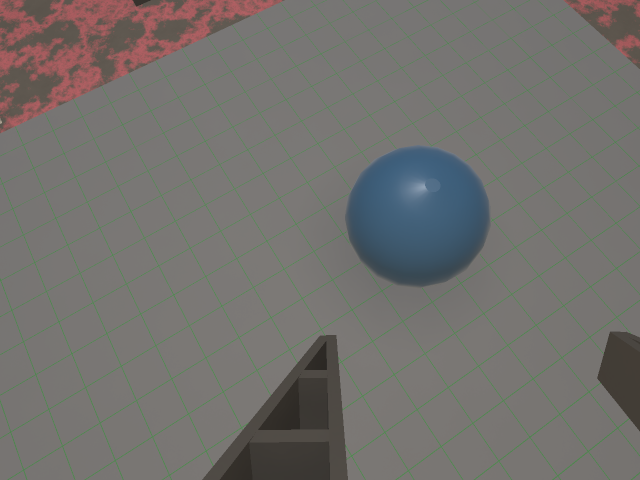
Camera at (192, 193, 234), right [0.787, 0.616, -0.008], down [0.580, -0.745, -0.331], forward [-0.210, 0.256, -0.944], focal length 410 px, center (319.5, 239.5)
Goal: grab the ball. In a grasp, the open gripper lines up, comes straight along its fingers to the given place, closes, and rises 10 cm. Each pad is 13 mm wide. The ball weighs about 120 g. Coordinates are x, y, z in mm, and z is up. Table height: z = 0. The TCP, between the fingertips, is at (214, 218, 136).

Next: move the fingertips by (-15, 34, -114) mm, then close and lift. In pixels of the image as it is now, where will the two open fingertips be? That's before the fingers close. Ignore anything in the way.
(346, 298) and (463, 297)

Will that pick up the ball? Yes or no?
No

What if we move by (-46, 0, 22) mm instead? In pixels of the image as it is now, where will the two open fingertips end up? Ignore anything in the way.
(157, 205) and (460, 201)

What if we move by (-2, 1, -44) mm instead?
(331, 360) and (514, 358)

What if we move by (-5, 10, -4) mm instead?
(343, 313) and (590, 310)

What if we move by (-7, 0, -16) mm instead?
(315, 346) and (541, 343)

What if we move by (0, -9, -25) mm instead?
(313, 391) and (531, 388)
